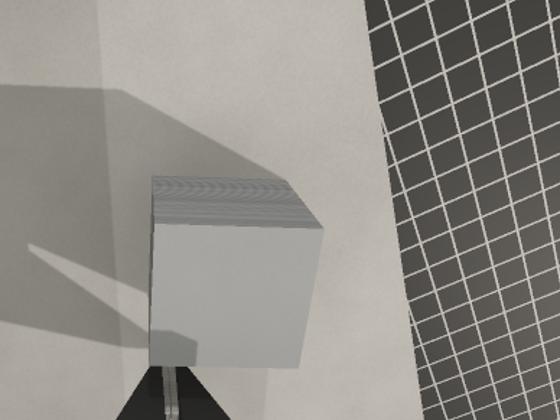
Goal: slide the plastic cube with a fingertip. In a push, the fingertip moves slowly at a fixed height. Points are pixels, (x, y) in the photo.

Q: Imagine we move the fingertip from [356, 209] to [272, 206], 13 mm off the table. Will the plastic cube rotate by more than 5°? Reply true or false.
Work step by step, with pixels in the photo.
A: In the photo, it goes mostly left.
The center of mass is at [221, 267]. Projected to the push's height, it's at [219, 257].
The push's line passes above the center of mass.
Pushing left, above the center of mass, turns it counterclockwise.
Answer: true
